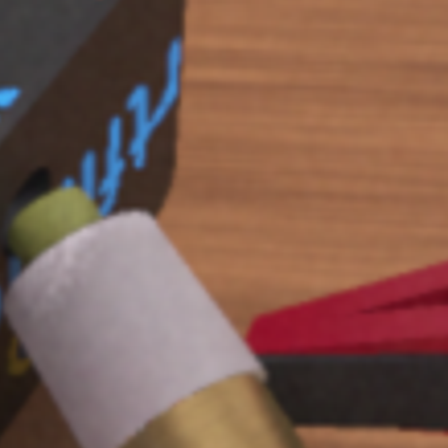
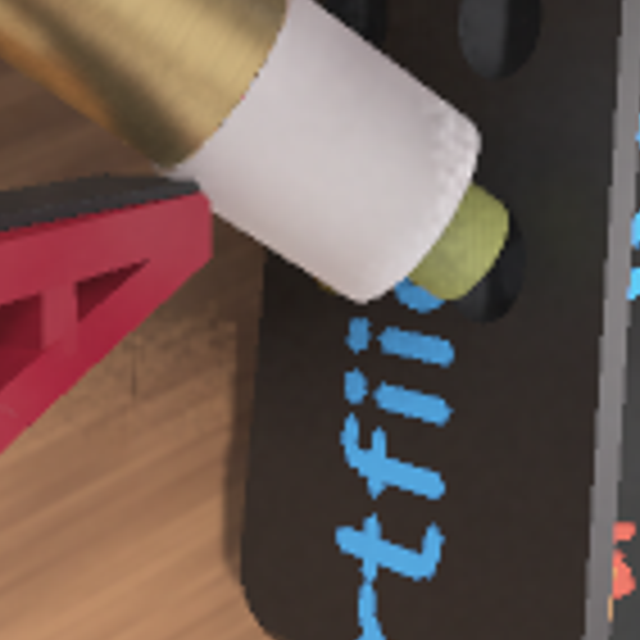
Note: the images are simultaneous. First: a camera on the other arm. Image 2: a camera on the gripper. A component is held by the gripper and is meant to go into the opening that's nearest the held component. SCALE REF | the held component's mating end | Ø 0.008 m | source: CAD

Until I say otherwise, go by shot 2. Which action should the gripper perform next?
Swing the component's tail end 29° down in the image and 15° towards the camera, pivoting on its tip. Move the component 0.001 m away from the camera. Then guide it straight in.
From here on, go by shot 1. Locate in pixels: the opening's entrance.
(27, 212)
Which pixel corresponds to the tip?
(45, 215)
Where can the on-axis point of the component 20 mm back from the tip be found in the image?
(170, 406)
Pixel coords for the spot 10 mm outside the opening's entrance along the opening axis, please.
(129, 254)
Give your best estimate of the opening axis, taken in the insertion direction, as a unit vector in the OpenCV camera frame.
[-0.86, -0.35, 0.37]
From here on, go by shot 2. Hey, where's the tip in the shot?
(472, 252)
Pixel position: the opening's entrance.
(482, 259)
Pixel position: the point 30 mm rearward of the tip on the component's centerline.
(123, 9)
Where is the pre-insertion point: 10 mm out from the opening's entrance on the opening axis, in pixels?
(371, 253)
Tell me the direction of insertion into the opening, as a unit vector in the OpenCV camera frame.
[0.84, 0.14, 0.53]
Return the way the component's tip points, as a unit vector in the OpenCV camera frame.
[0.80, 0.57, 0.17]
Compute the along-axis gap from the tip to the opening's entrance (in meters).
0.002 m
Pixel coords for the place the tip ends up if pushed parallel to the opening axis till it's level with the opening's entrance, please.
(496, 254)
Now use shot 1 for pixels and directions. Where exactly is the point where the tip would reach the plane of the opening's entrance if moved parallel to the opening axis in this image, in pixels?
(23, 206)
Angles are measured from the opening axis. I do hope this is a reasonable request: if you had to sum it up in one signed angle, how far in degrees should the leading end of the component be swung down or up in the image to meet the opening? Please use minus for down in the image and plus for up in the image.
-32°
